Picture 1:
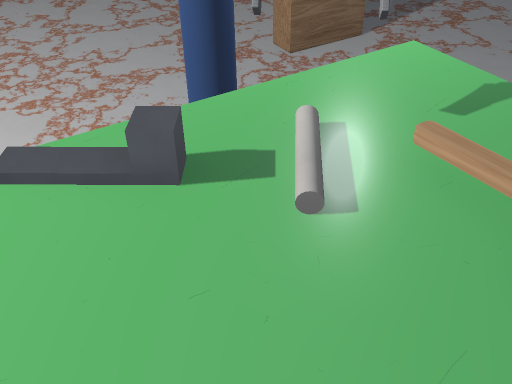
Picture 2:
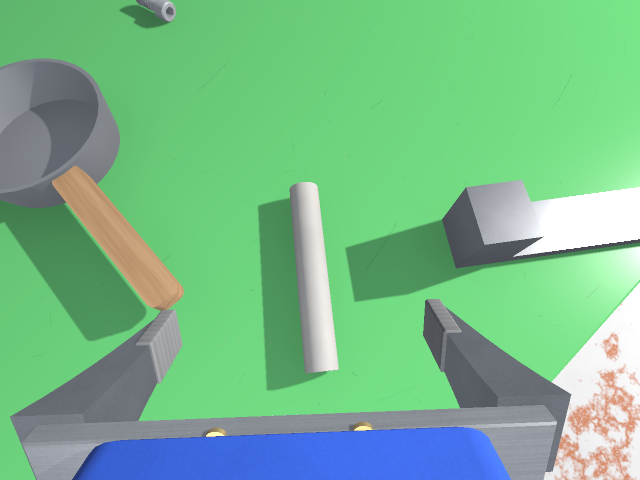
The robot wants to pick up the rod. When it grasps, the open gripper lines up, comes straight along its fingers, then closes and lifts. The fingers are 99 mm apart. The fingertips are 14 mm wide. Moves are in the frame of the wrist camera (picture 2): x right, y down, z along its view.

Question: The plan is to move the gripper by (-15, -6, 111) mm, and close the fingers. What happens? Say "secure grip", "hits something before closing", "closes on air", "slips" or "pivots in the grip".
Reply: secure grip

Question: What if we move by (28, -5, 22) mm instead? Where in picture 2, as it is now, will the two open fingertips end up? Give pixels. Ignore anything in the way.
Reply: (257, 304) and (468, 296)

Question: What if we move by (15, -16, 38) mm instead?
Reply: (238, 277) and (431, 269)

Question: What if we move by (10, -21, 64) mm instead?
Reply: (240, 265) and (409, 258)

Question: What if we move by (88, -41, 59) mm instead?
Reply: (375, 230) and (548, 223)
